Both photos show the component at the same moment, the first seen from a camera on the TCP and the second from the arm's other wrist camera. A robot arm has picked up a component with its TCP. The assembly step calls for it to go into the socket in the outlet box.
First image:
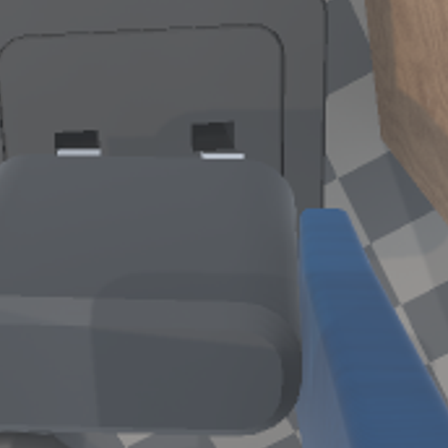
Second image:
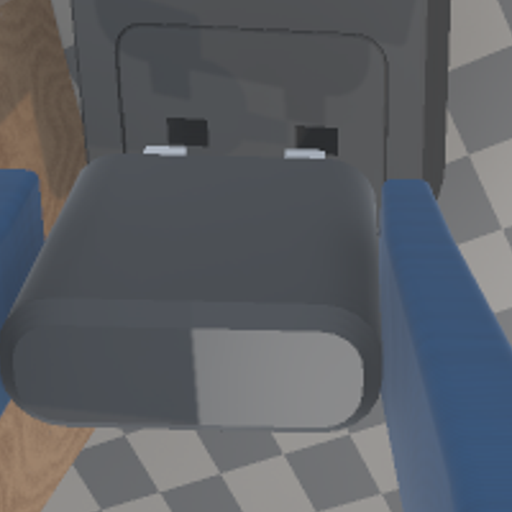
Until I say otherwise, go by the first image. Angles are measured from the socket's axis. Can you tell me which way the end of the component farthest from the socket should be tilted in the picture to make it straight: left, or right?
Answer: Right
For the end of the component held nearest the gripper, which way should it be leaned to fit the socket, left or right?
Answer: right
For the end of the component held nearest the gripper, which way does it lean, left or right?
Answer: left
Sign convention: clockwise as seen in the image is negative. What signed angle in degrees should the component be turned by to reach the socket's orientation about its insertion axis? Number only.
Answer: 2
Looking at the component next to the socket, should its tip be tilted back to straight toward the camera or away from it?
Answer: Its tip should be tilted back toward the camera.
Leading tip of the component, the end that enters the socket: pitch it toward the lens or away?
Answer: Toward the lens
